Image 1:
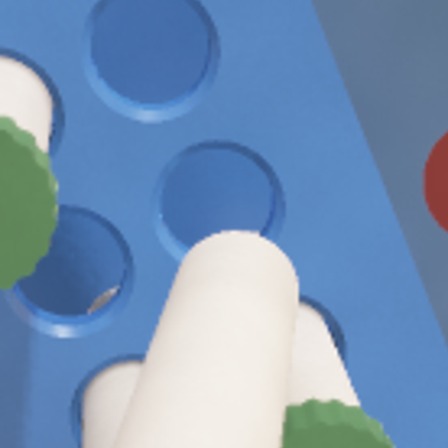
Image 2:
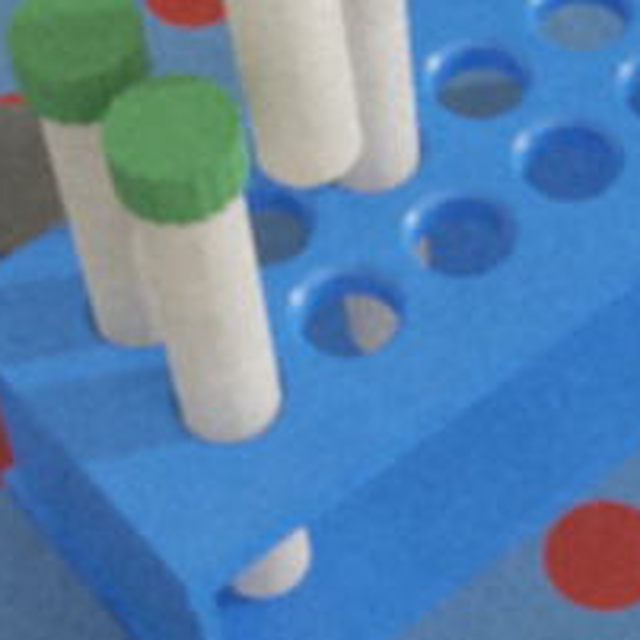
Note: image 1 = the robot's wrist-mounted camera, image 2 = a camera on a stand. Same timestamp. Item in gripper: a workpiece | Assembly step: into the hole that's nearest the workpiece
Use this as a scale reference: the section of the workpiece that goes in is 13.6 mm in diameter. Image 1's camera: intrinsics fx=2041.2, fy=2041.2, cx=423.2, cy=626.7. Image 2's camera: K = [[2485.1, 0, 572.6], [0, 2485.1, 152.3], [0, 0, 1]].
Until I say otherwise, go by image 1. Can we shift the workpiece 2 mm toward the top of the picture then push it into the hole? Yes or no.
No. Swing the workpiece's back end 7° to the right, pivoting on its tip. Then make that move, and guide it straight in.
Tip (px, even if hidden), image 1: (237, 290)
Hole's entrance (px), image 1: (218, 208)
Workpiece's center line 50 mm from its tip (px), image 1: (204, 425)
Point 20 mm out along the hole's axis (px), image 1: (228, 241)
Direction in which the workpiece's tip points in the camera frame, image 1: [-0.03, -0.39, 0.92]
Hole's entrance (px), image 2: (347, 310)
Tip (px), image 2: (309, 152)
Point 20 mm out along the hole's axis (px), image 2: (335, 226)
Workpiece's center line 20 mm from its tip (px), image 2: (288, 38)
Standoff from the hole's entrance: 37 mm
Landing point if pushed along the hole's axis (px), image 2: (333, 314)
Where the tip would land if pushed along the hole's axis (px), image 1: (218, 223)
